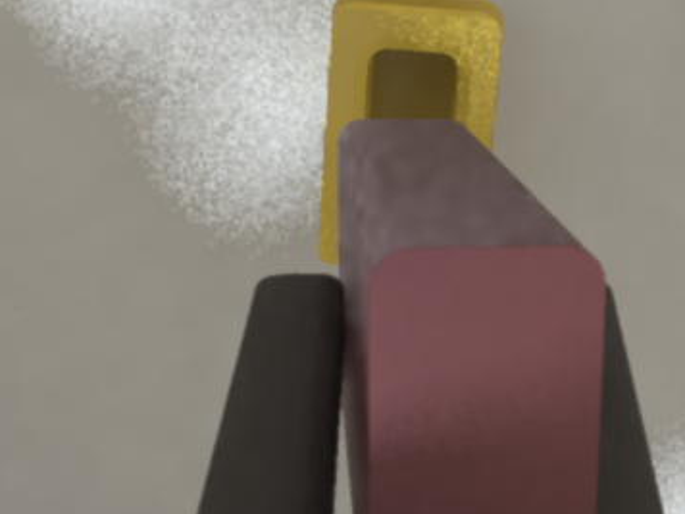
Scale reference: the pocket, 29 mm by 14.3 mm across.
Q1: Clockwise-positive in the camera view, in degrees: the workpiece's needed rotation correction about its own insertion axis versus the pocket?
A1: 4.2°

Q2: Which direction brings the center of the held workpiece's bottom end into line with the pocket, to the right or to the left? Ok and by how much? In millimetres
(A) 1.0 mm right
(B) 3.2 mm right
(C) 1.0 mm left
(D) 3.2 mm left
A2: C

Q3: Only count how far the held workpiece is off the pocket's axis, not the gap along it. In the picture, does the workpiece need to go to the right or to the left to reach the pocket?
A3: It needs to go to the left.

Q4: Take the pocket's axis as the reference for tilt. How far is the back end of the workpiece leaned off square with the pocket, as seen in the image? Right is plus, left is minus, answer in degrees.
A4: 6.0°

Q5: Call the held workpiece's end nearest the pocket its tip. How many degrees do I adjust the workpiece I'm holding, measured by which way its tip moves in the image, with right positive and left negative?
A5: 6.0°
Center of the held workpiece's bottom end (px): [404, 261]
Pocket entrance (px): [407, 144]
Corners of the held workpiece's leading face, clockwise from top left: [337, 119], [471, 118], [466, 395], [339, 398]
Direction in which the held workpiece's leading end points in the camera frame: [-0.09, -0.23, 0.97]
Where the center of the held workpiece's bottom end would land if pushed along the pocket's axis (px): [413, 141]
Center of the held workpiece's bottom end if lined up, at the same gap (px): [393, 266]
